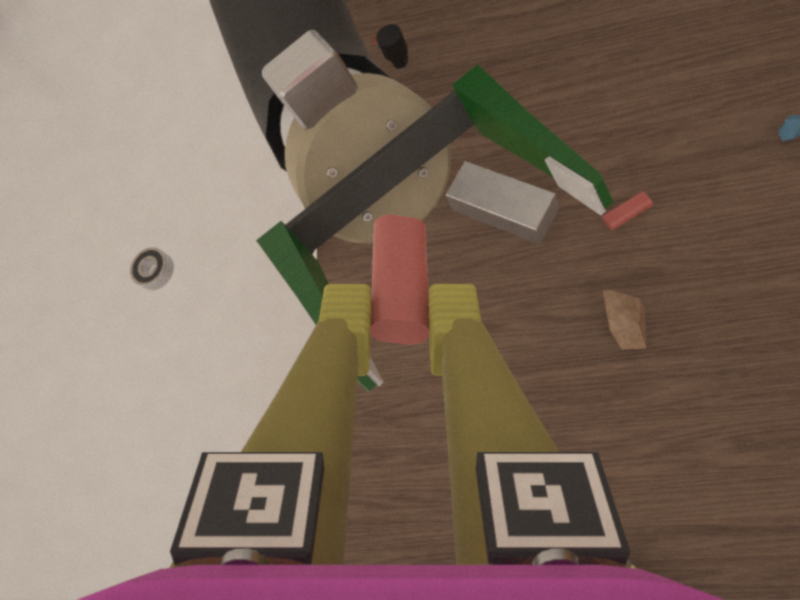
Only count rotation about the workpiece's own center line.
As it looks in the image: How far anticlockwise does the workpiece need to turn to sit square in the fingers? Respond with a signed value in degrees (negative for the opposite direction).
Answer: 10.2
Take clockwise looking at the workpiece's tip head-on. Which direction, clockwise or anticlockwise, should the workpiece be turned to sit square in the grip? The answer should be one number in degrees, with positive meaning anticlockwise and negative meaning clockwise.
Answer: -10.2
